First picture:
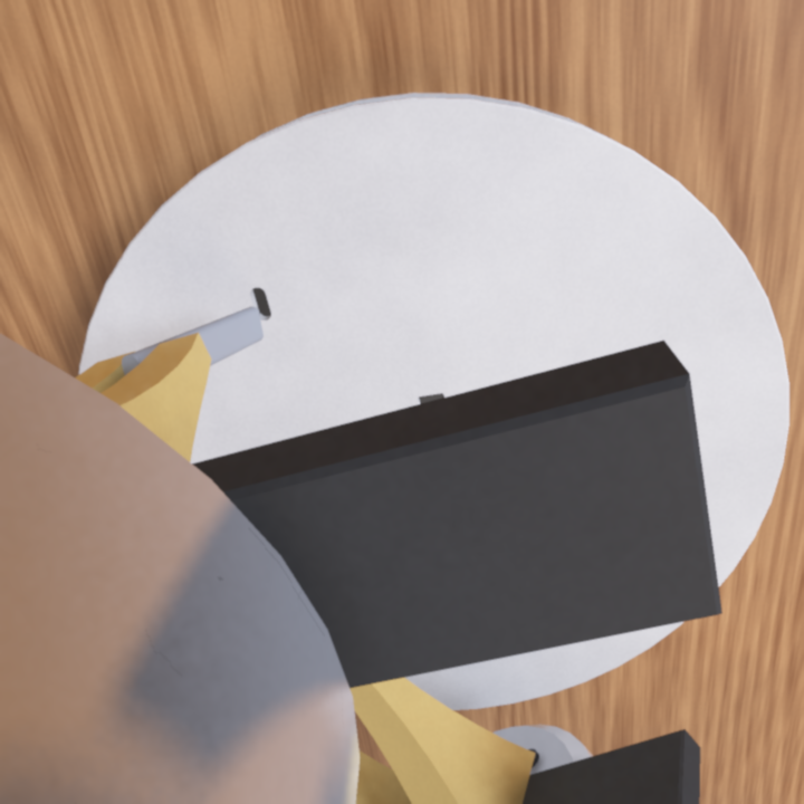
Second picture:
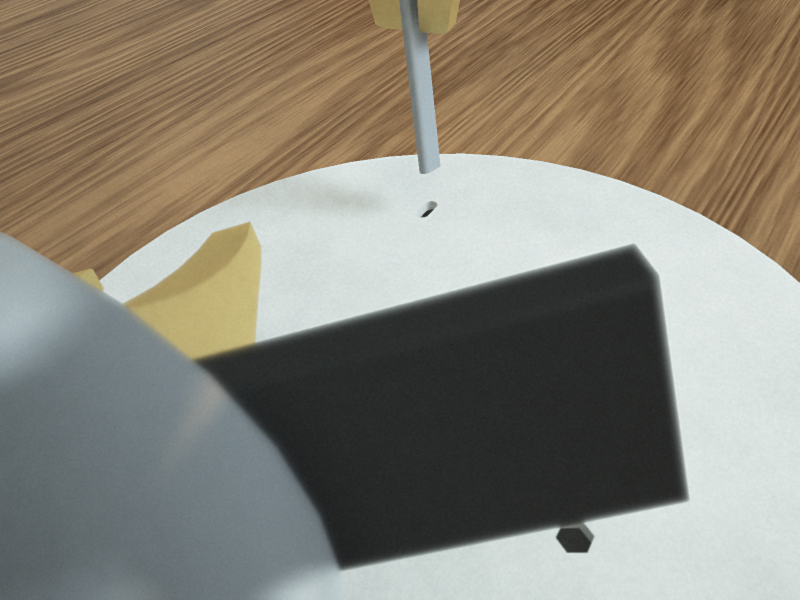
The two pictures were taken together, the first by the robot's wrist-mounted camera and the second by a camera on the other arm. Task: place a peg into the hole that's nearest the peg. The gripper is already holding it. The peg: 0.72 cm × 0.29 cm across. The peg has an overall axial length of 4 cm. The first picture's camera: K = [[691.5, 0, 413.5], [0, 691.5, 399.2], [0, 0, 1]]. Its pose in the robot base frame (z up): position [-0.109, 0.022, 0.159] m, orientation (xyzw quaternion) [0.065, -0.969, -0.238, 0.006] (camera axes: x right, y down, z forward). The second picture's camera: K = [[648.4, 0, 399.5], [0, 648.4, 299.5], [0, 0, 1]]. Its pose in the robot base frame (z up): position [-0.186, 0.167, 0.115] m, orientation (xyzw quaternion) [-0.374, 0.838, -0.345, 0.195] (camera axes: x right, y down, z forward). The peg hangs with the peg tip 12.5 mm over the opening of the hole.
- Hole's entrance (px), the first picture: [260, 304]
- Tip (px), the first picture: [254, 324]
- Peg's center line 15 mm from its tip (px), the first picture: [217, 340]
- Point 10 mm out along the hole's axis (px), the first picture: [250, 320]
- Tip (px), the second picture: [430, 169]
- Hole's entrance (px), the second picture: [426, 209]
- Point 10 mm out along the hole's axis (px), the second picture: [425, 176]
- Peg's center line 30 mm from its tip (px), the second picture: [415, 40]
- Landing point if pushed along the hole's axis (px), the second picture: [431, 210]
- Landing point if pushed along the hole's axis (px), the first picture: [267, 303]
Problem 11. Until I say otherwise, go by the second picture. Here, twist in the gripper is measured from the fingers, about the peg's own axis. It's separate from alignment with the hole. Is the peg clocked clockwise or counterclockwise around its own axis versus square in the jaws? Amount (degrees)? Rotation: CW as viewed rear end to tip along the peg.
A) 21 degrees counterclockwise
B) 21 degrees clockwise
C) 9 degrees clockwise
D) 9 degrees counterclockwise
C
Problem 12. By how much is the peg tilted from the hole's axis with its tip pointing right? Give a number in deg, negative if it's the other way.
4
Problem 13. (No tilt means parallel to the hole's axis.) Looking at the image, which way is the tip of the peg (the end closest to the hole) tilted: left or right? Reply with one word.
right
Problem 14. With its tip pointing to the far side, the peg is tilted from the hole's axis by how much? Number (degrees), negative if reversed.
-15
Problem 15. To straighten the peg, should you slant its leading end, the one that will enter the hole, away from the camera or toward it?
away
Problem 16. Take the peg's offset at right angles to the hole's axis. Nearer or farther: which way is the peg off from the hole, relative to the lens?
Nearer
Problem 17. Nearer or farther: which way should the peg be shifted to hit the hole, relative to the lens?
Farther
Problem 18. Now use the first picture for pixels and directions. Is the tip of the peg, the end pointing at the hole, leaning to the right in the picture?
Yes
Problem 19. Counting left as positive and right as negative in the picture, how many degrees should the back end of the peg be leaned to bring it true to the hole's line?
-13°
